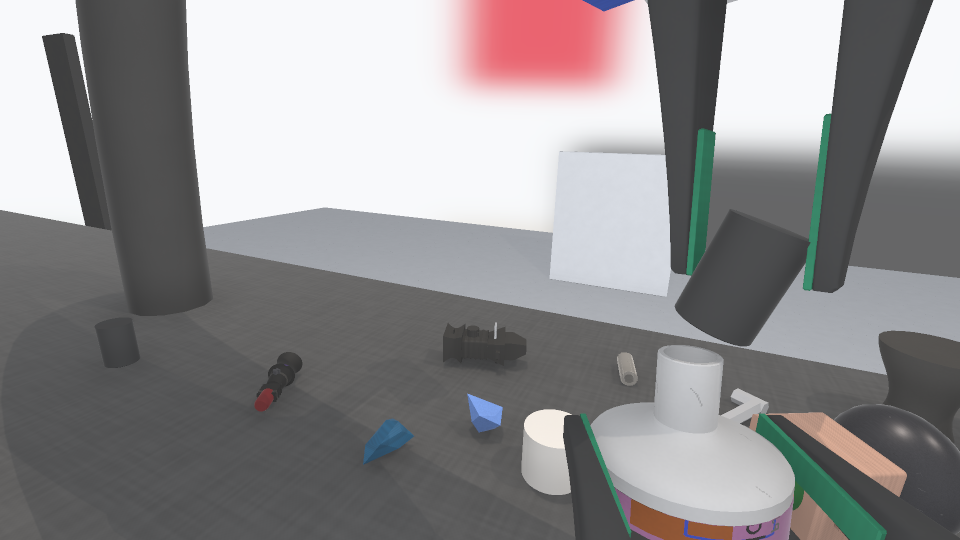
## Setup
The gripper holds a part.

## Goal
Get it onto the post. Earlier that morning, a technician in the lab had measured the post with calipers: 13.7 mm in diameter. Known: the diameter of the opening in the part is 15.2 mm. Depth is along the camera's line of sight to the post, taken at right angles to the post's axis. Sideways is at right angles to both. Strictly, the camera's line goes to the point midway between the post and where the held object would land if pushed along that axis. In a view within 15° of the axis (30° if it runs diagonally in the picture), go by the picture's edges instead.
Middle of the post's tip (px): (689, 354)
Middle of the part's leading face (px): (711, 324)
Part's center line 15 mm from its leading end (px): (744, 270)
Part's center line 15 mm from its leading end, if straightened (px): (716, 263)
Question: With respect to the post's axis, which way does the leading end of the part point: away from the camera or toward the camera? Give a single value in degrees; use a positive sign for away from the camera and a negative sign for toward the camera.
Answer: 3
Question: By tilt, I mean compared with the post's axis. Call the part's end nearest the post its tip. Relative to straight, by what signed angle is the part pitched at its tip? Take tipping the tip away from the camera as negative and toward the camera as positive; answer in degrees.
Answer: -3°
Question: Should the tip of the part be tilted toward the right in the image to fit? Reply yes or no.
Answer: yes
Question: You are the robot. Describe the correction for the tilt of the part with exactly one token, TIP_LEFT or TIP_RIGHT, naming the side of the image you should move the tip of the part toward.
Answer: TIP_RIGHT
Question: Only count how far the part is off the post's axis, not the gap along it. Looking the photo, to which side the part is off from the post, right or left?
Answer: Right
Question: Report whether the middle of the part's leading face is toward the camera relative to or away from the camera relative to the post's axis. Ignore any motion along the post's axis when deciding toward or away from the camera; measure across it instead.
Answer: Away
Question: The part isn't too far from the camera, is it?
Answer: Yes, it is.
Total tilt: 23°
